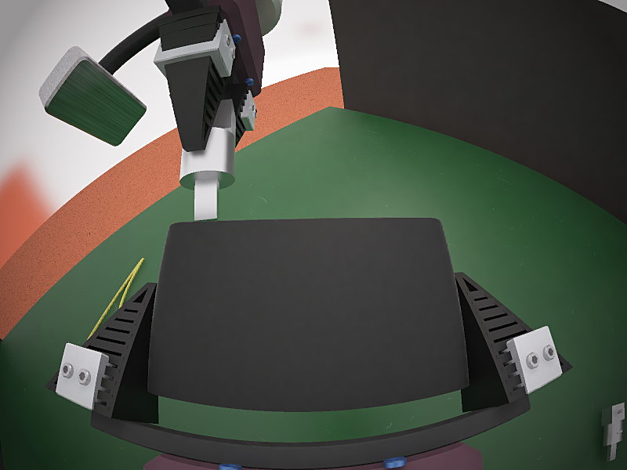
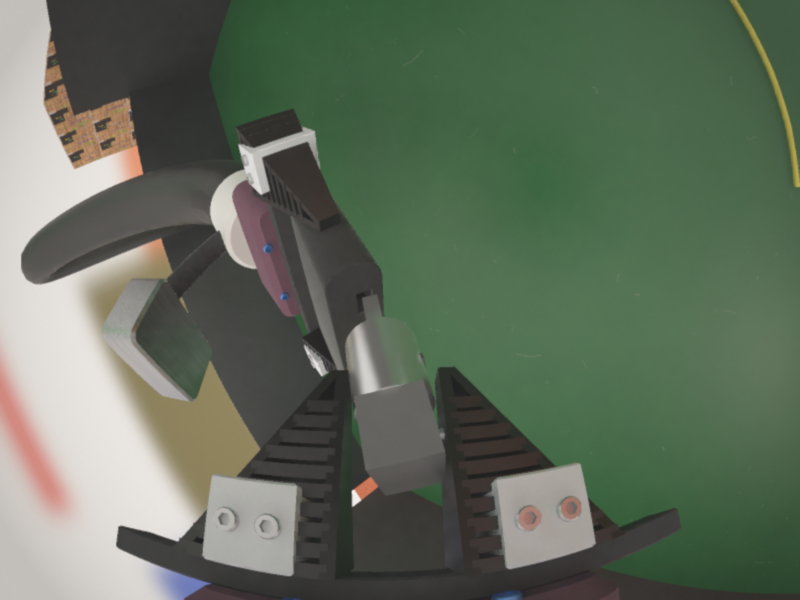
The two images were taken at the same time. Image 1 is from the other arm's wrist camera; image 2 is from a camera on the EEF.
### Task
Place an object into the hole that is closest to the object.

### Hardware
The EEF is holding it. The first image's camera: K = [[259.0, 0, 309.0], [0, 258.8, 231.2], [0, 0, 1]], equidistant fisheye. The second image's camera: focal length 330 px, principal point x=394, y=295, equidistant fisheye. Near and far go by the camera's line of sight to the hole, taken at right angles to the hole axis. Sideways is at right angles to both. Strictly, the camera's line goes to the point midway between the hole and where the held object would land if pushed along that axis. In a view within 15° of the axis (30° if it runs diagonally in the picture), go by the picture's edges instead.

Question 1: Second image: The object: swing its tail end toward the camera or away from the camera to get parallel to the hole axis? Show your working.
If it were straight, the object would be seen about 52° from end-on
It's seen about 43° from end-on
Its tail end leans 52 - 43 = 9° toward the camera, so its tip points away from the camera
So: away

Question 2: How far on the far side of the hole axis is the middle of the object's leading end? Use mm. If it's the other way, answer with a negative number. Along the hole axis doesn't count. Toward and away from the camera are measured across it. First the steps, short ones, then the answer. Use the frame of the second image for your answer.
The second image: tip at x=372, y=306, hole at x=365, y=302
The first image: tip at x=207, y=221, hole at x=217, y=237
Let g be the gap along the axis, d the offset away from the second image's camera, and s the offset to the right in the second image
s ≈ 1.2 mm
In the second image it looks 2.0 mm out along the axis: 0.77 g + 0.64 d = 2.0
In the first image it looks -4.8 mm across the axis (right is positive): 0.99 d + 0.11 s = -4.8
Solving: g = 6.7 mm, d = -5.0 mm
So: -5.0

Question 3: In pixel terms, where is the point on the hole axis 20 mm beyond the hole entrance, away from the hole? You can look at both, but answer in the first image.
x=224, y=192

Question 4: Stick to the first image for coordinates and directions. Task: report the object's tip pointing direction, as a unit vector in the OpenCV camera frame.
[0.12, 0.97, -0.22]

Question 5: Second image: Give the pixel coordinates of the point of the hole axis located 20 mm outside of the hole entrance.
x=391, y=348

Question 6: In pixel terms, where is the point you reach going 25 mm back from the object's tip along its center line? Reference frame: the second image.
x=386, y=373

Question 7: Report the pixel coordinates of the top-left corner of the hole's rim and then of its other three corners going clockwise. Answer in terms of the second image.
x=357, y=295, x=371, y=290, x=372, y=308, x=359, y=313

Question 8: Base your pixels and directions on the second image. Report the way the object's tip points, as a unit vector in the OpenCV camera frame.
[-0.19, -0.65, 0.74]

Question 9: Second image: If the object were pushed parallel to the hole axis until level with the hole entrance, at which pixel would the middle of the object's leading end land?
x=363, y=291

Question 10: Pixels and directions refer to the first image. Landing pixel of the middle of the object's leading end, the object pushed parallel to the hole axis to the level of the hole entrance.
x=204, y=237

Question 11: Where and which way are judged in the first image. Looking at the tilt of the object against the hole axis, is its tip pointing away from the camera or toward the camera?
away
